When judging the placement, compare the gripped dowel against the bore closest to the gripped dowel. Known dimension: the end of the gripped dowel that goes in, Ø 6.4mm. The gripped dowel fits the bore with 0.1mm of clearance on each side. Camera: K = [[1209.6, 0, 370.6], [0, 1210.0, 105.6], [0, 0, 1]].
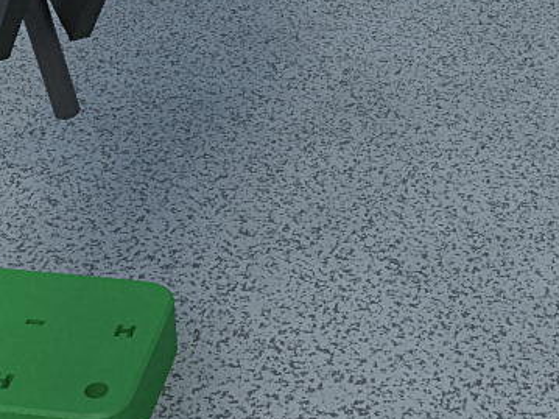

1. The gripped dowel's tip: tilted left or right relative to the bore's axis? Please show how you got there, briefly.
Tip at (68, 113)
20 mm back along its center line: (45, 43)
If it were straight, that would be at (60, 38)
The difference has a component of 15.0 px left
At about 4.38 px/mm, that's 15.0 / 4.38 = 3.4 mm
Its rear end leans asin(3.4 / 20) = 10° that way, so its tip points right
Final answer: right
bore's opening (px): (96, 390)
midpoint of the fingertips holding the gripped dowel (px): (20, 14)
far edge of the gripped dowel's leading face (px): (67, 106)
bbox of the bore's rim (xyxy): [84, 382, 108, 398]
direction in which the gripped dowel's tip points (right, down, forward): [0.12, 0.82, 0.55]
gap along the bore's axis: 86.8 mm
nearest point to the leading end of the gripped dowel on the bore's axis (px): (68, 113)
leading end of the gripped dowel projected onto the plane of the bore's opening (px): (96, 390)
